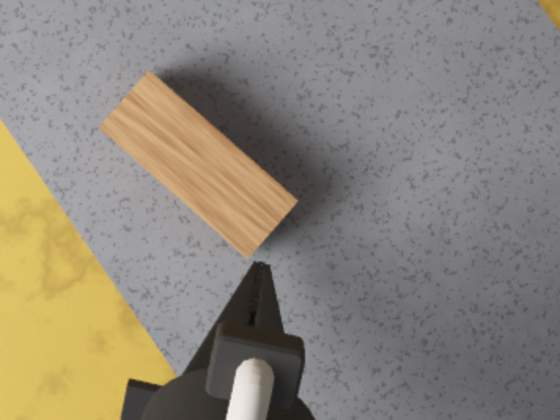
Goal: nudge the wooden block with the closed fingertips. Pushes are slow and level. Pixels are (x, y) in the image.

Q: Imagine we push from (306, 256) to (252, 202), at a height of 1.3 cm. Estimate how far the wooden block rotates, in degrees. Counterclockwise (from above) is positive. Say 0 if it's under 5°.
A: 0
